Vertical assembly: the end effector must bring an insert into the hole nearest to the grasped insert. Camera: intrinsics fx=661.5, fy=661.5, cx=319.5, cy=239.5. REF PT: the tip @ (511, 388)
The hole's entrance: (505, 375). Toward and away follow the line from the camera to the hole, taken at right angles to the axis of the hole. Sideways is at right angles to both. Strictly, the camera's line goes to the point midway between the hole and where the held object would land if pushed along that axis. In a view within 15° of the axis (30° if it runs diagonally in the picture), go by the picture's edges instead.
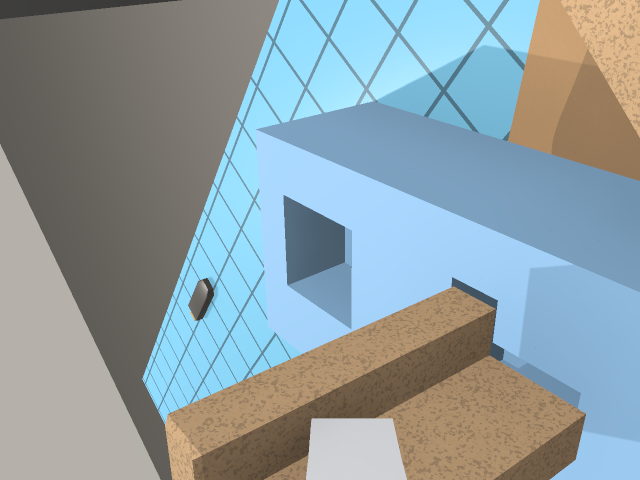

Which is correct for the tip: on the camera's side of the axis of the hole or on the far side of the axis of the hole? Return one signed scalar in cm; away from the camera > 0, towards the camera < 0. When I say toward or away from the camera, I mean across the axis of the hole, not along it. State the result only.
-1.14
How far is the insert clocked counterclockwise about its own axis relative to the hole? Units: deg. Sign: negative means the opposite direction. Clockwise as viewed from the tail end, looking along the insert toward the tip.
0
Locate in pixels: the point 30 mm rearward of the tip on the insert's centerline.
(417, 445)
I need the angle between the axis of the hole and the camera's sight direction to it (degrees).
48°
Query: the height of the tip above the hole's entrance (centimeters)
1.11 cm
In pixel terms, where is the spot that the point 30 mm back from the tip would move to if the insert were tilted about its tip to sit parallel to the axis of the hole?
(418, 449)
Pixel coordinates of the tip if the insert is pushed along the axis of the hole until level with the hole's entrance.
(540, 369)
